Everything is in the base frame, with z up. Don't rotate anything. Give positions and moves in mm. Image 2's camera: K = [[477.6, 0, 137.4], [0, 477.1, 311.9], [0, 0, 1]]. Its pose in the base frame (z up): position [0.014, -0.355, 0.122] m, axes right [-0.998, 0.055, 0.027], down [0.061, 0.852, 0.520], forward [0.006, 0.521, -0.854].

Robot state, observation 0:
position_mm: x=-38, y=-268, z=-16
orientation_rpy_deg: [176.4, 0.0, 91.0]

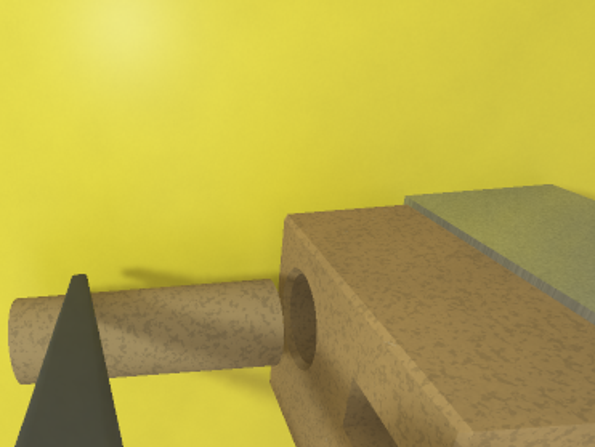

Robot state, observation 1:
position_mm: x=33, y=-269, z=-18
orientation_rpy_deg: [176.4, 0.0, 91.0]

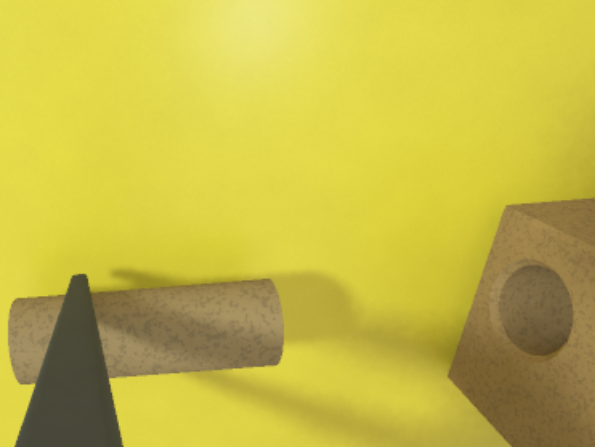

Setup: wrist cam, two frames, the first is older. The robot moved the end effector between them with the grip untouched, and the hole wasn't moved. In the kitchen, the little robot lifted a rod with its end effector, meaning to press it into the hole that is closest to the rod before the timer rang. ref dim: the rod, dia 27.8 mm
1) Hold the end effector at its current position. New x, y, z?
x=33, y=-269, z=-18
